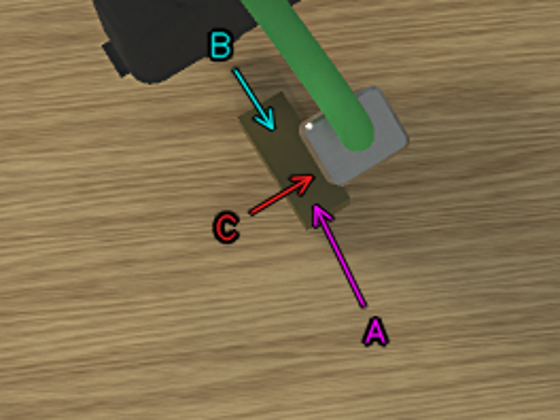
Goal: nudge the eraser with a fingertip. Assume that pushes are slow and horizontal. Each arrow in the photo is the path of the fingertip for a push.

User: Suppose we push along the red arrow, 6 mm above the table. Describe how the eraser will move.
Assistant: It slides, and turns counterclockwise by about 40° (seen from above).
